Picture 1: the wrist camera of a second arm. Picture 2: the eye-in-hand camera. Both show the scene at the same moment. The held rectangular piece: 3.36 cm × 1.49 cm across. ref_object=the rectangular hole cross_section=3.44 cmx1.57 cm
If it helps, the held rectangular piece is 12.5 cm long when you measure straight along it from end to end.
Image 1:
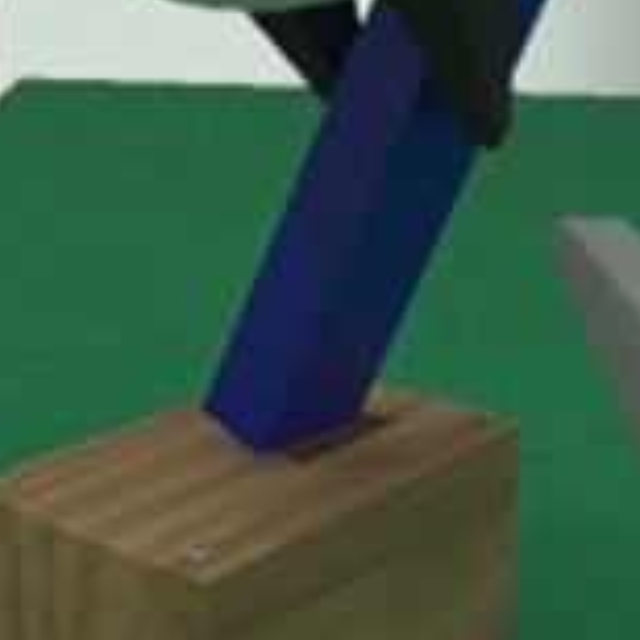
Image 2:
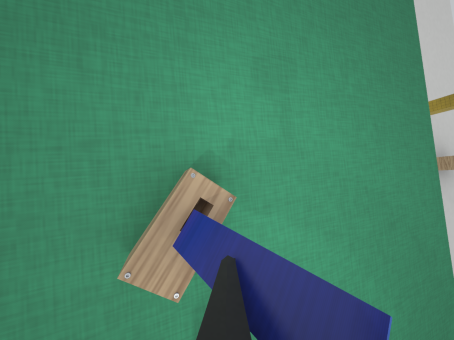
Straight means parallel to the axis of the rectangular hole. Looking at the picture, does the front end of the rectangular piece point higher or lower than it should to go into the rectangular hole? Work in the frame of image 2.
higher
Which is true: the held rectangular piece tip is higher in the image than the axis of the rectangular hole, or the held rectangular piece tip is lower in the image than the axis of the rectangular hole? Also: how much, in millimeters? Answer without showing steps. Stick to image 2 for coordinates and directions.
9 mm lower
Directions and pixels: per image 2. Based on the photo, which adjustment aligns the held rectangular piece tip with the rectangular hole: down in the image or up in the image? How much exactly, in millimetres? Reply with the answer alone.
9 mm up
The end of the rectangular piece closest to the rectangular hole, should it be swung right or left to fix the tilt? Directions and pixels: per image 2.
It should be swung right.
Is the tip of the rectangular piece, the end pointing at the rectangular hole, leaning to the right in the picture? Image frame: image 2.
No
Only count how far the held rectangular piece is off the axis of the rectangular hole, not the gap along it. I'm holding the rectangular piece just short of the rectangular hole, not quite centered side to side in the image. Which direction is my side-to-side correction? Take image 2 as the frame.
Rightward.
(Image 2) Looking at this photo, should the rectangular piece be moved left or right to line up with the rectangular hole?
It should be moved right.
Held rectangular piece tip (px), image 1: [280, 415]
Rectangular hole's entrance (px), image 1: [319, 431]
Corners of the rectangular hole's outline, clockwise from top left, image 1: [236, 443], [334, 402], [399, 420], [303, 463]
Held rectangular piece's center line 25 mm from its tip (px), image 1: [328, 305]
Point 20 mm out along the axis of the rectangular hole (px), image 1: [322, 333]
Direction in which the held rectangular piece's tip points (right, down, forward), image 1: [-0.33, 0.90, 0.28]
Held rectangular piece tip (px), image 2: [189, 229]
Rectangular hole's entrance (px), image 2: [197, 217]
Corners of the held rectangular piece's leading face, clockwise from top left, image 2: [193, 209], [205, 215], [185, 250], [172, 246]
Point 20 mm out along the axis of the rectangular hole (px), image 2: [201, 222]
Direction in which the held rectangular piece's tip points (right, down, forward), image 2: [-0.64, -0.09, 0.76]
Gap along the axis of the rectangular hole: 6 mm
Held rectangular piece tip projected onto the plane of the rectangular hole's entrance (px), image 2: [189, 228]
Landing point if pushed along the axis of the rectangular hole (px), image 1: [279, 444]
